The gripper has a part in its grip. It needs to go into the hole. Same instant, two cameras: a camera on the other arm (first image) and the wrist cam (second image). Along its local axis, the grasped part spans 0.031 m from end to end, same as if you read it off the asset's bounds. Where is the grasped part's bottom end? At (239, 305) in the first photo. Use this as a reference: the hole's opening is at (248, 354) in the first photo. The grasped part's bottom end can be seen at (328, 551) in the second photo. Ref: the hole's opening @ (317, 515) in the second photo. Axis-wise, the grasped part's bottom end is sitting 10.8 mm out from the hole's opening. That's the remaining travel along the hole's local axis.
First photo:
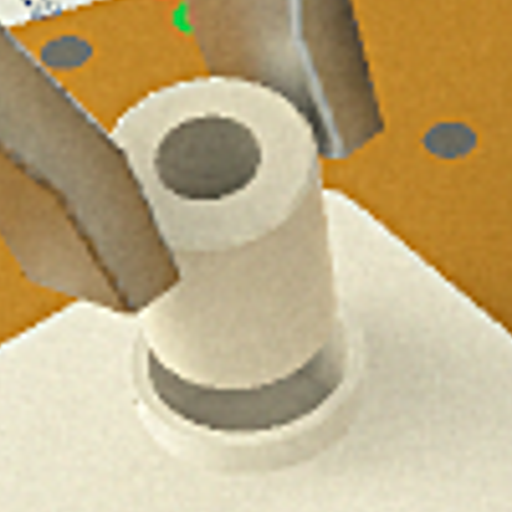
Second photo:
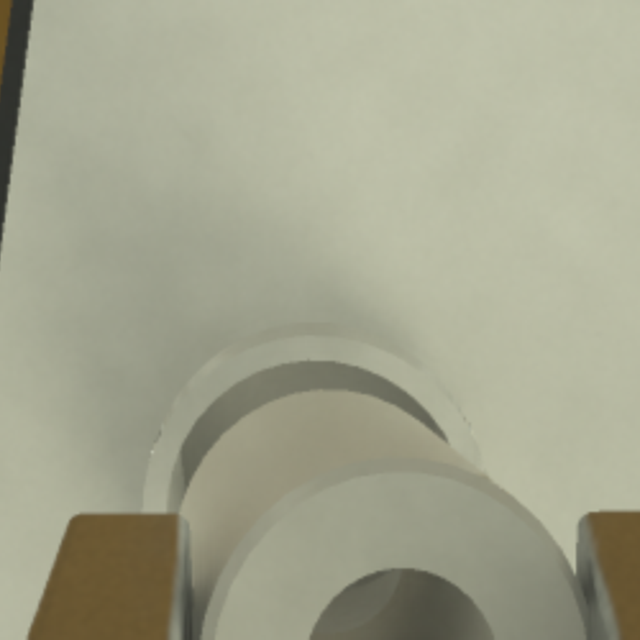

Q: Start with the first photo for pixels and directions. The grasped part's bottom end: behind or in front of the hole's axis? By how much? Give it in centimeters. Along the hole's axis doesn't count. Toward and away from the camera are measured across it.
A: In front, 0.09 cm
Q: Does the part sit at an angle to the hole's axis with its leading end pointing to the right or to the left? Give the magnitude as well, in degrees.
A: Right, 2.4°
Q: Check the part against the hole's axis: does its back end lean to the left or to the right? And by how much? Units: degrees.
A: Left, 2.4°
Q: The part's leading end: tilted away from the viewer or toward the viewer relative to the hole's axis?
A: Away
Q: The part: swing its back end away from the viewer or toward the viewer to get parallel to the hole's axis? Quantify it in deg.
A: Away, 8.7°
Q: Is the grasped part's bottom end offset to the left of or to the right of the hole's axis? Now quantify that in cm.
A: Left, 0.04 cm
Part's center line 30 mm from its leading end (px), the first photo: (209, 164)
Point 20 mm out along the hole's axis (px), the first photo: (234, 251)
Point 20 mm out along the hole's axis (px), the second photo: (320, 599)
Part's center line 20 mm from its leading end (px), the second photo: (370, 622)
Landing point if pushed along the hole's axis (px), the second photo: (326, 510)
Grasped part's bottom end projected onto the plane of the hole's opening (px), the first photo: (246, 359)
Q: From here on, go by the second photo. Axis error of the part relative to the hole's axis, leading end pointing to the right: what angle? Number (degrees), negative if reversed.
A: -7.4
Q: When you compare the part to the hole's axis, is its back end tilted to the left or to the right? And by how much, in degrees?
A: Right, 7.4°
